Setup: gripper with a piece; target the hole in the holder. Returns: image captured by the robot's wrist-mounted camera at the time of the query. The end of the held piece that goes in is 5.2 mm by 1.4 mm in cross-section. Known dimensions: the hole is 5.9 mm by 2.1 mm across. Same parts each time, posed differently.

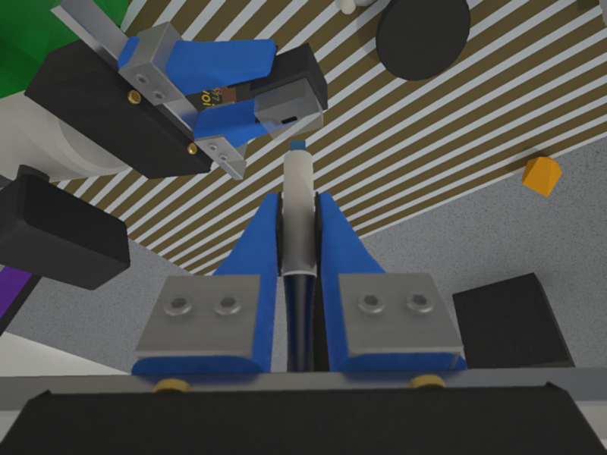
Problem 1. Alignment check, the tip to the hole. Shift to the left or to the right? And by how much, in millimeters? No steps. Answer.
3.2 mm left
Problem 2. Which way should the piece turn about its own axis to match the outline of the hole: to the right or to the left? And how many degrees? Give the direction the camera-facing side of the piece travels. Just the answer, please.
25° left
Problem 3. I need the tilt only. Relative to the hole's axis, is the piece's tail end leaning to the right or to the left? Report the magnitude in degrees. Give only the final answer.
1° right
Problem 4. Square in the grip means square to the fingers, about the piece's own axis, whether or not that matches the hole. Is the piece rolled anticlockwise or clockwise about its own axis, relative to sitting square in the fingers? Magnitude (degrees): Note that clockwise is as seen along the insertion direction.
0°
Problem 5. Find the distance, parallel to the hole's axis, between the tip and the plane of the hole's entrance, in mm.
8.9 mm

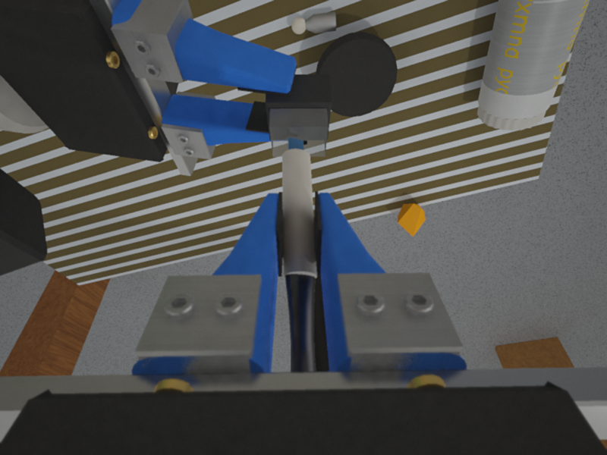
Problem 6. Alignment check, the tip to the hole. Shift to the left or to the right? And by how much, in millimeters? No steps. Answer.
1.1 mm right
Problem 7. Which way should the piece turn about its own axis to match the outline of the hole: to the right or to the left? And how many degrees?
23° left
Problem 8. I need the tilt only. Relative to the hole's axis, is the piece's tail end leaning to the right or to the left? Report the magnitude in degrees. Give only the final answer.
1° right
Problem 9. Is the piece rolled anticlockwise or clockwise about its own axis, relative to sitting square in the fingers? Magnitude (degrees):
23° clockwise
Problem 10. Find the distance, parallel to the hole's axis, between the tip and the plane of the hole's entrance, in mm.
2.3 mm

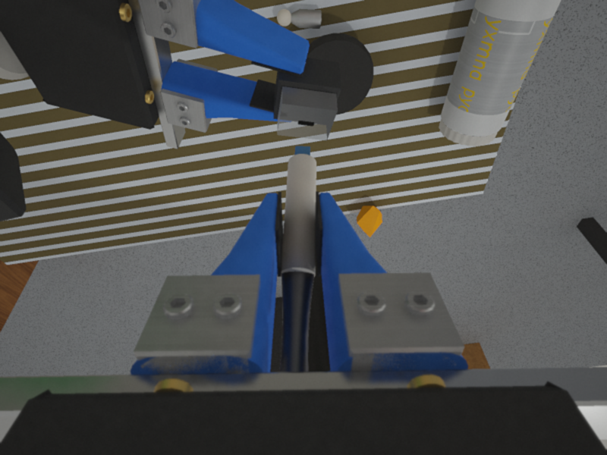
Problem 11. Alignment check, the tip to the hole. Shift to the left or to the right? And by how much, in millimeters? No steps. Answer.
1.2 mm right
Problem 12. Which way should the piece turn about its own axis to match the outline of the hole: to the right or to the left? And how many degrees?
10° right
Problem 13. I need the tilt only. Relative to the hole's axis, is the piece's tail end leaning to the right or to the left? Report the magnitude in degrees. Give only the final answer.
2° left
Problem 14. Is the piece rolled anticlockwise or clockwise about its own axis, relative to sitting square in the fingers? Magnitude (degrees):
0°
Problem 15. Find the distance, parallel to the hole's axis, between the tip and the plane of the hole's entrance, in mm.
11.8 mm

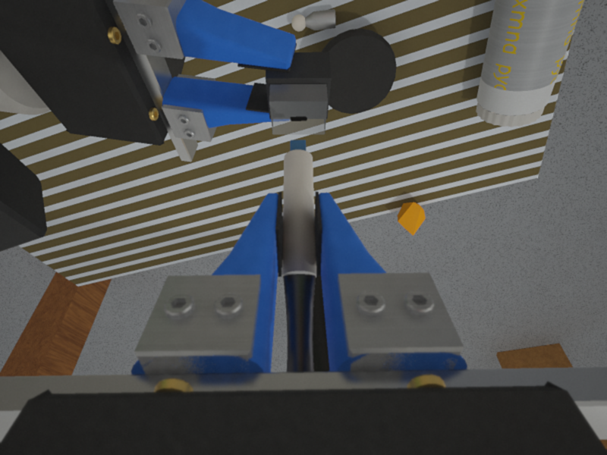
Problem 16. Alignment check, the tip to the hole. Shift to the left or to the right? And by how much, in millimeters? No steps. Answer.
0.3 mm right
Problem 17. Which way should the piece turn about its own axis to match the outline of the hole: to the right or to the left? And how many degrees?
0°
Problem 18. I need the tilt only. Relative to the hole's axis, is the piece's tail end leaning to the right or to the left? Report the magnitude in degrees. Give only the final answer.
0°
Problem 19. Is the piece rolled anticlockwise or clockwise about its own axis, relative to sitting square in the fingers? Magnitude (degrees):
0°
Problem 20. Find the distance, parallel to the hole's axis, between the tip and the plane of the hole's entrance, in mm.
10.2 mm

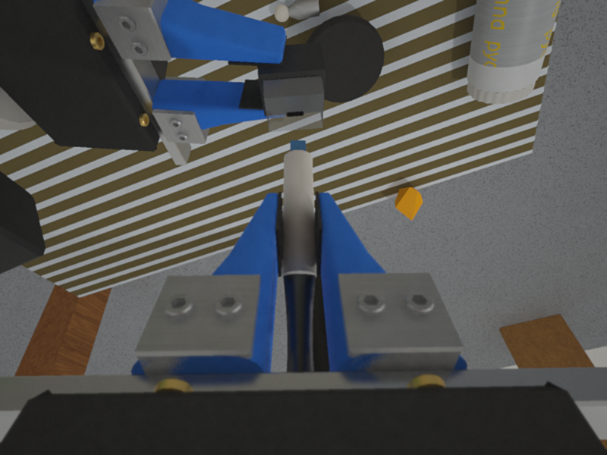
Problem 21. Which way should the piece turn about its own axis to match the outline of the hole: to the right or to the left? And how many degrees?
2° left
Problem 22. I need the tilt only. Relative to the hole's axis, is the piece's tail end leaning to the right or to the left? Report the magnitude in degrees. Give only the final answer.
4° left
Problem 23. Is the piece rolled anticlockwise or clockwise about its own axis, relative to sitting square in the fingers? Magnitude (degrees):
0°
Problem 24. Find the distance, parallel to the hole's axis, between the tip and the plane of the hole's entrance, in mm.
9.2 mm

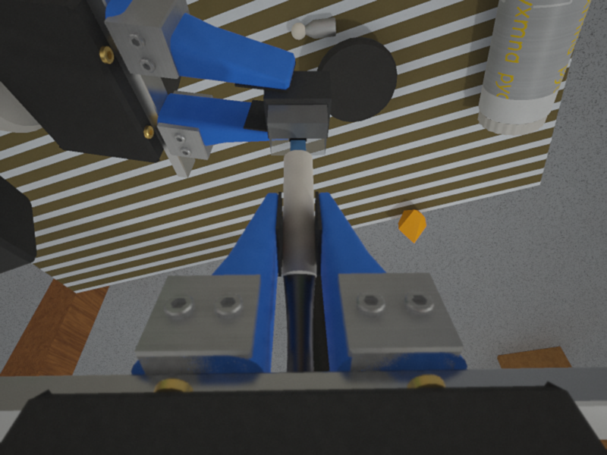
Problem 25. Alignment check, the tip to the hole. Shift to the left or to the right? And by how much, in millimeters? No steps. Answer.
0.0 mm
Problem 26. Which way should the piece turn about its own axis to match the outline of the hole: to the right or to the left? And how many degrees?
0°
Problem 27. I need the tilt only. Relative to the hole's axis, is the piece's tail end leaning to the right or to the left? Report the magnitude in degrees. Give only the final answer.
0°
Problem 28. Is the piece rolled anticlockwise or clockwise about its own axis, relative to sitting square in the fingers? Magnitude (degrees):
0°
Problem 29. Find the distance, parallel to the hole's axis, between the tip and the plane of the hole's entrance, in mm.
0.6 mm

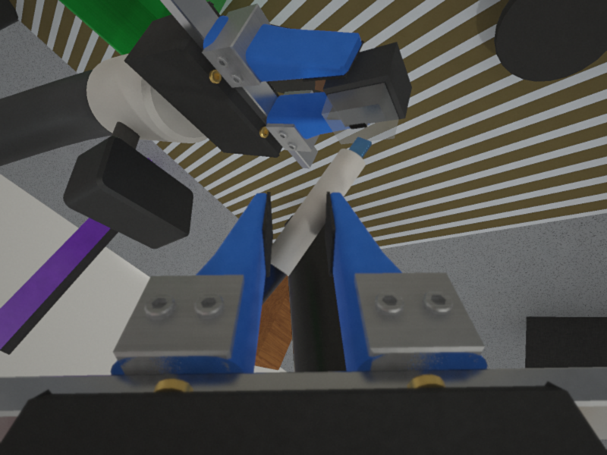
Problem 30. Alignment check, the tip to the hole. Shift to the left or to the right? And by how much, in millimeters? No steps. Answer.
3.2 mm left
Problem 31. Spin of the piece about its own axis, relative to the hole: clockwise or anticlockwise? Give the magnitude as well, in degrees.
13° clockwise
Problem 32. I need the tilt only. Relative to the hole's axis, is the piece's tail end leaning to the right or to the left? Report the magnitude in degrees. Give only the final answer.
19° left
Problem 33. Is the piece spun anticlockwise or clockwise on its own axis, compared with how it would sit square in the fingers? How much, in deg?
22° anticlockwise
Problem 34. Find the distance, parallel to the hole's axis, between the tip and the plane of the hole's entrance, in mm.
5.4 mm

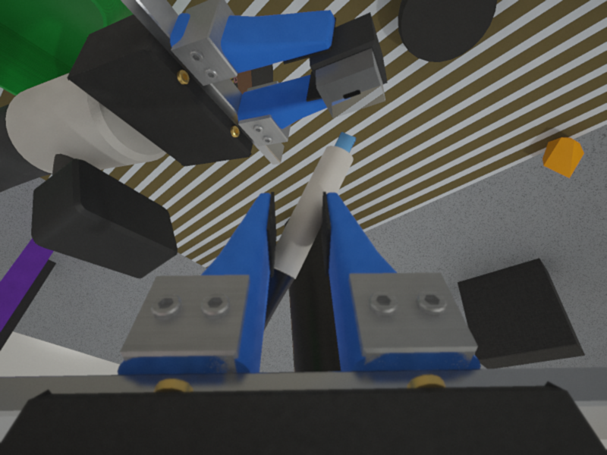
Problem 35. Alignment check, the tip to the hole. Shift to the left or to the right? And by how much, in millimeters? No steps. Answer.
2.3 mm right
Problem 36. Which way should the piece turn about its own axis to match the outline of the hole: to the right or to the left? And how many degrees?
25° left
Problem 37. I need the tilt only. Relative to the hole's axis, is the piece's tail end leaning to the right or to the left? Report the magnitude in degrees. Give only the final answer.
28° left
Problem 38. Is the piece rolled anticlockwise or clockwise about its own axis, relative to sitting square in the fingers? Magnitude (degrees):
2° anticlockwise
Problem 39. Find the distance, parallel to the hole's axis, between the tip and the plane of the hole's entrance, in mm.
16.8 mm
